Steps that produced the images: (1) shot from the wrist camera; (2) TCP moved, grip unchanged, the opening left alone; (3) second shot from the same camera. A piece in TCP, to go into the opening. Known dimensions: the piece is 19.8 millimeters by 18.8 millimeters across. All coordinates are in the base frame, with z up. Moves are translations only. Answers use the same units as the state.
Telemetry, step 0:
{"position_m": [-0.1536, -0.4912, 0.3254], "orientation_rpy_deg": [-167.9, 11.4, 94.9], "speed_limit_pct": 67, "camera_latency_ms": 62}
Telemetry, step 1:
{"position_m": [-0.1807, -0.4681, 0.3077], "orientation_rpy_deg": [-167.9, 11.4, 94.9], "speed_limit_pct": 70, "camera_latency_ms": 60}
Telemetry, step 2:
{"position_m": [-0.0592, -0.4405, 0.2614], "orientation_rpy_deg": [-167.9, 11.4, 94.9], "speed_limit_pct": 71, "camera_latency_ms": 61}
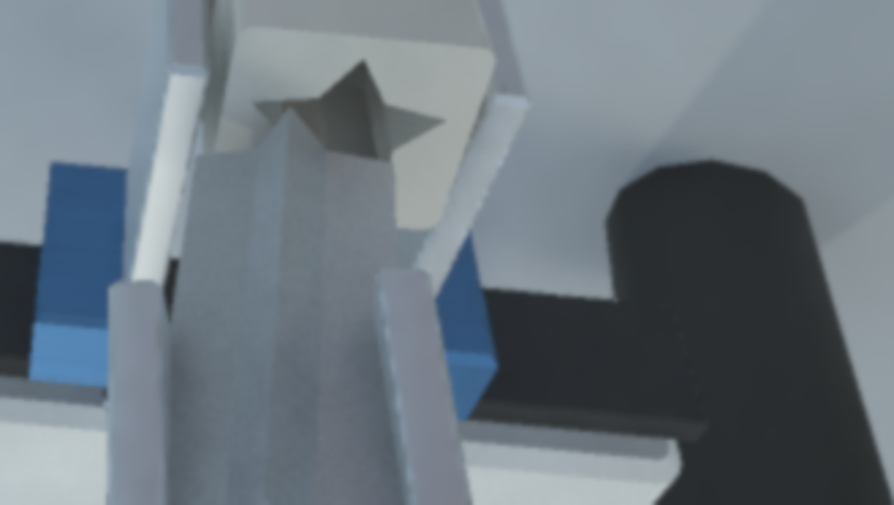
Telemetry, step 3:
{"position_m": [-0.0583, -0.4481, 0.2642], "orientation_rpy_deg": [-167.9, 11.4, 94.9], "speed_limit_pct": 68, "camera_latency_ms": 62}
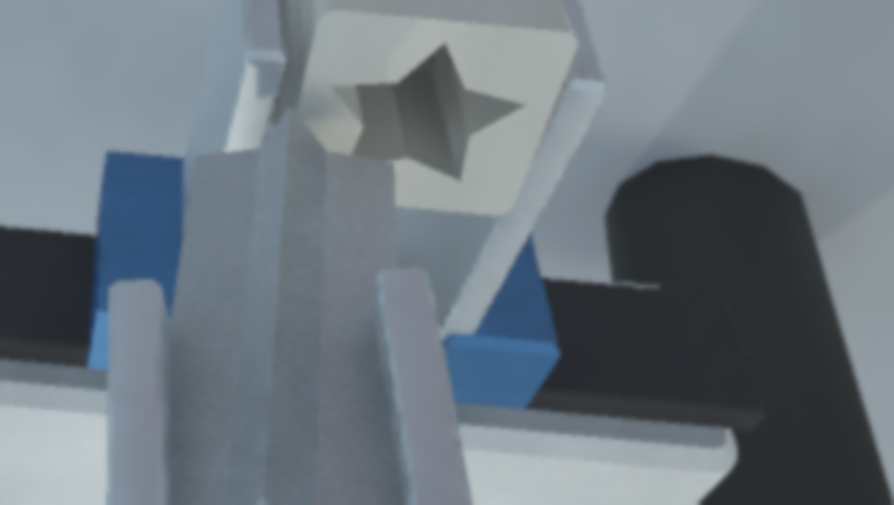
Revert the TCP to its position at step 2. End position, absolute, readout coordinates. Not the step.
[-0.0592, -0.4405, 0.2614]
